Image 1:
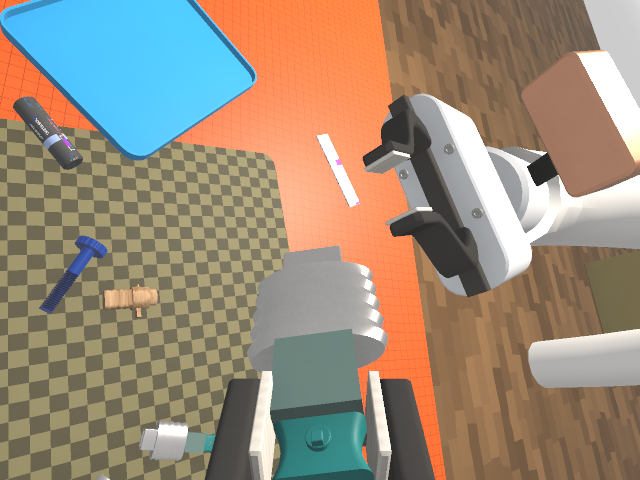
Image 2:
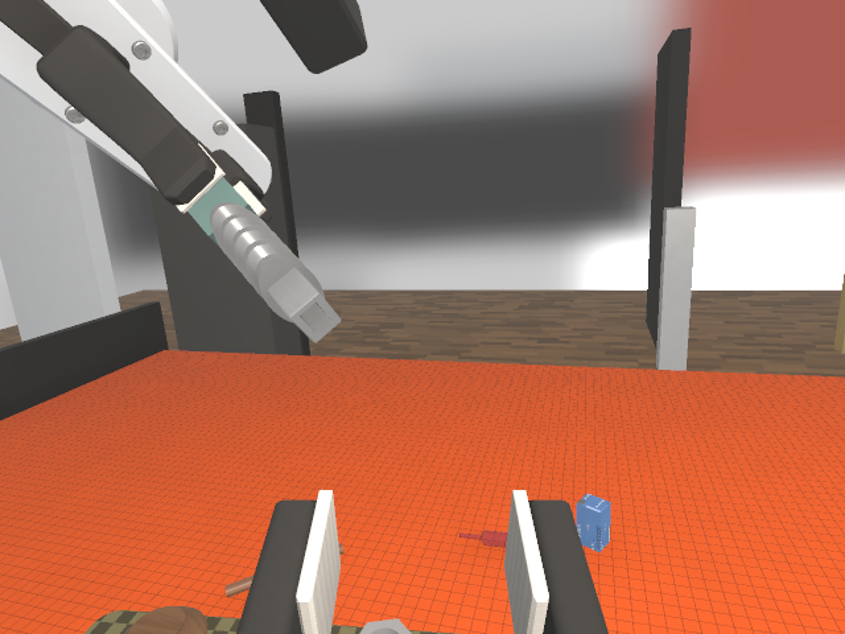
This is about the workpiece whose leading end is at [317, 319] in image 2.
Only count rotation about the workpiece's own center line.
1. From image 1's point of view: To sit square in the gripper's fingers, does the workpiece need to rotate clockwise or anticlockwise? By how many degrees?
8.3 deg clockwise

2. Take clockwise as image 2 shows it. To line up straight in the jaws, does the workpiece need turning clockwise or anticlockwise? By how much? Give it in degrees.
8.3 deg anticlockwise

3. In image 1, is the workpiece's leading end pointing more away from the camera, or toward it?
away

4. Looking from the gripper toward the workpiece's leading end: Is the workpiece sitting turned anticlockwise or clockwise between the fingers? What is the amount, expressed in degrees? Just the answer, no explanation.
8.3 deg anticlockwise

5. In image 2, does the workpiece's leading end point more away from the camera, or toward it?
toward

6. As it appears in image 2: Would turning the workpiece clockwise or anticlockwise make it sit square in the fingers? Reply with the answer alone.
anticlockwise
